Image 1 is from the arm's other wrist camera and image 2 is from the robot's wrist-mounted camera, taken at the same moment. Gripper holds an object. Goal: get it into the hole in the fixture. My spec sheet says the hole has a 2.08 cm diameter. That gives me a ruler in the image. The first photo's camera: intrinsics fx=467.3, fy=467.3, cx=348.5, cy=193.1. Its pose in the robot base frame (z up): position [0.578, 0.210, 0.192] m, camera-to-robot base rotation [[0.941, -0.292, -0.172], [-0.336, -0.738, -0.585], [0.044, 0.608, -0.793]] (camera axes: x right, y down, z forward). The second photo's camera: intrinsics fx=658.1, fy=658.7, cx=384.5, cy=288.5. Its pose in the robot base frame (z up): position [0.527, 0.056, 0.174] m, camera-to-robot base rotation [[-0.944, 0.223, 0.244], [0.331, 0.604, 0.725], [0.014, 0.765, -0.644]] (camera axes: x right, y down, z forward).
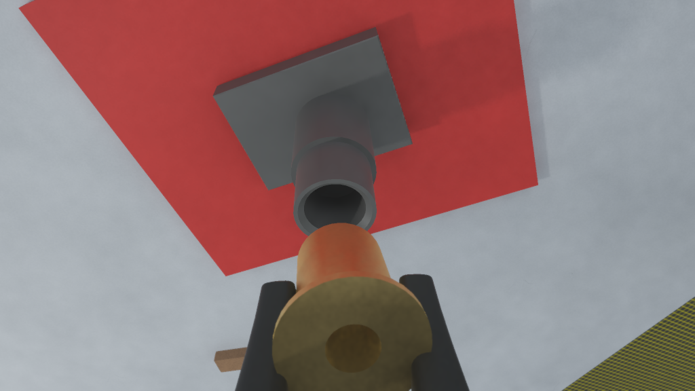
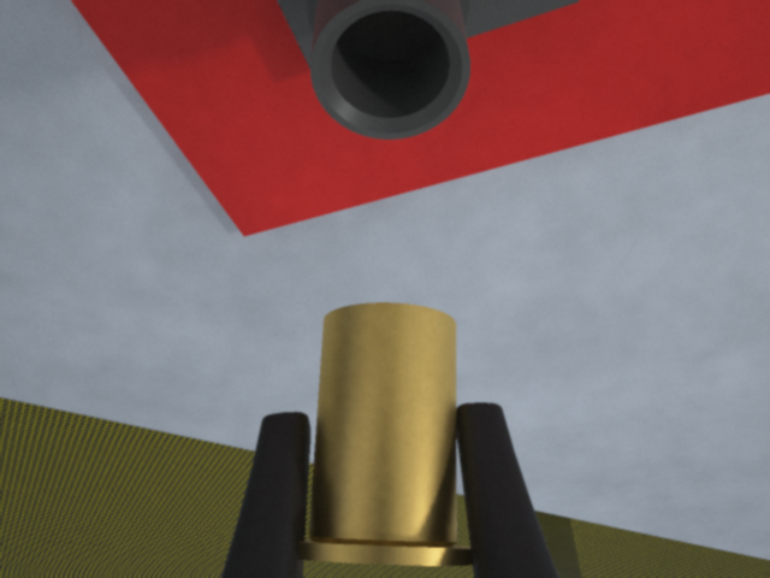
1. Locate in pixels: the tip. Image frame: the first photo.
(339, 262)
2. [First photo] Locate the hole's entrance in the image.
(335, 212)
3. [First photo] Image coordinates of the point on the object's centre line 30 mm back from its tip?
(351, 336)
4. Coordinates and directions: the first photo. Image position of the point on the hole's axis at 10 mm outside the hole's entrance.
(335, 233)
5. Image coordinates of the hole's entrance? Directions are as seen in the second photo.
(390, 74)
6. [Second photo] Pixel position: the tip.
(389, 324)
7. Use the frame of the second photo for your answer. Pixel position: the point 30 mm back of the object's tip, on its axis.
(382, 531)
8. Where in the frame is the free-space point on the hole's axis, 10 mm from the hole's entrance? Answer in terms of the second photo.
(391, 108)
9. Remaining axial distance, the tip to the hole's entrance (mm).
40.3 mm
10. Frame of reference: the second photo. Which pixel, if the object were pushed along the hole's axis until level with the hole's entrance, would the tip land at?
(385, 157)
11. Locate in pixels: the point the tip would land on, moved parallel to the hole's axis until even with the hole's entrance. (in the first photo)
(336, 167)
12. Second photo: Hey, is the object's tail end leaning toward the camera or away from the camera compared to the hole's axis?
Away
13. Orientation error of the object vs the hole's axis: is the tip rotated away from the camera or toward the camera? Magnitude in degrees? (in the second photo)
Toward, 19.9 deg
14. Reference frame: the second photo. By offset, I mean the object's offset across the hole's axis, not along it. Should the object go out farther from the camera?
No
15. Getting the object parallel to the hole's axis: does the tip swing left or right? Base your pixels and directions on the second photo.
Left
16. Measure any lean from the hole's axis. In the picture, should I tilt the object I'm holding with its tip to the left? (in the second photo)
Yes
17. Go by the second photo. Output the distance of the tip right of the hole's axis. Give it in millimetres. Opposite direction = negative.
-1.3
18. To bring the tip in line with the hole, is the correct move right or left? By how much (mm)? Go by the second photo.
Right, 1.3 mm
